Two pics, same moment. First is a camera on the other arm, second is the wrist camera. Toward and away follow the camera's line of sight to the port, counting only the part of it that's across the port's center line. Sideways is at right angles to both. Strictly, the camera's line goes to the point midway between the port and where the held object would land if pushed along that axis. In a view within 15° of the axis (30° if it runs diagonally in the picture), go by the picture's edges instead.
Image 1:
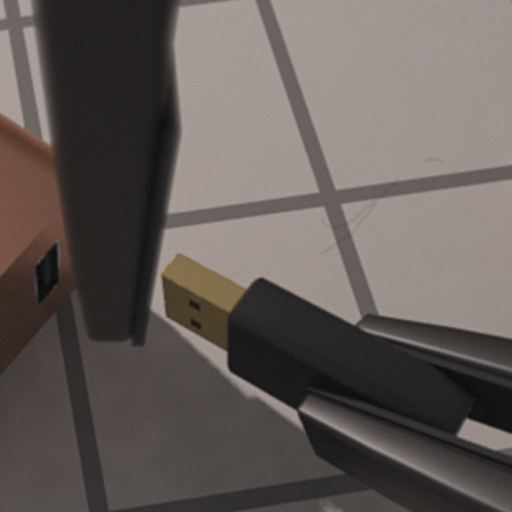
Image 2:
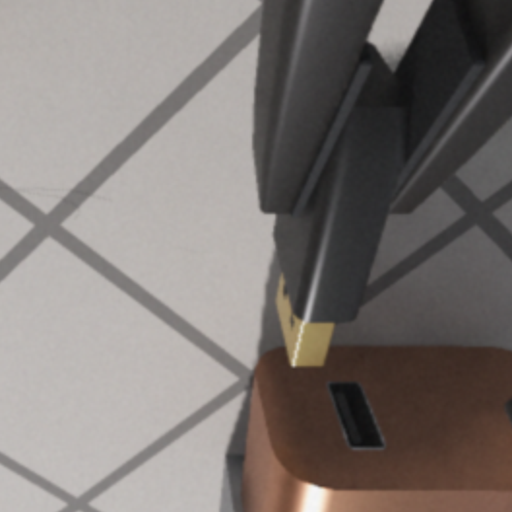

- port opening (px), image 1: x=47, y=274
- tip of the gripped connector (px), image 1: x=171, y=285
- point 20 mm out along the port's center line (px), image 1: x=160, y=352
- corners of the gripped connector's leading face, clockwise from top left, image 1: x=178, y=251, x=181, y=295, x=164, y=317, x=159, y=273
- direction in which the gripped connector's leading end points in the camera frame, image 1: [-0.77, -0.46, 0.44]
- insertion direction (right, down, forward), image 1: [-0.78, -0.54, 0.30]
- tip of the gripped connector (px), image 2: x=298, y=332
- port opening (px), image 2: x=354, y=413
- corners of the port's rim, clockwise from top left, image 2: x=327, y=383, x=358, y=383, x=385, y=447, x=350, y=447
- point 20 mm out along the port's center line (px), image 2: x=377, y=310
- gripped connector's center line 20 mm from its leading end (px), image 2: x=322, y=229
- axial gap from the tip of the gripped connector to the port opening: 14.8 mm
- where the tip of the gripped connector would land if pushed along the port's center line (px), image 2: x=286, y=406
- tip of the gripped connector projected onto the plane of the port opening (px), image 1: x=89, y=231
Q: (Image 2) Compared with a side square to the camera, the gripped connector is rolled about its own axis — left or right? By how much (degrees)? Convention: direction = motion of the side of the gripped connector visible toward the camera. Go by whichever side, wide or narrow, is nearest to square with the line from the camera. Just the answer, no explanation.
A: 21° right
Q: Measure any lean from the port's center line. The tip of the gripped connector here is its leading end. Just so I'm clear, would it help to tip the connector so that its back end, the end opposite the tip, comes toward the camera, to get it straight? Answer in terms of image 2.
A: No
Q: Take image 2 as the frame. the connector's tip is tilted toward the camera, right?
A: no
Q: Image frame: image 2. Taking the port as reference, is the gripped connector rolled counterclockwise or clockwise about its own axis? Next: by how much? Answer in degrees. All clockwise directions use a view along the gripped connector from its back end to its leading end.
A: 0°
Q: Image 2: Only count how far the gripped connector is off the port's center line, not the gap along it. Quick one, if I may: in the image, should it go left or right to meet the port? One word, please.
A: right
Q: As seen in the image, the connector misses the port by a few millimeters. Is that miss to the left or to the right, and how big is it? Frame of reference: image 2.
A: To the left, 9.9 mm
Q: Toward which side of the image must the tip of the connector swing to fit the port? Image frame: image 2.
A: Right
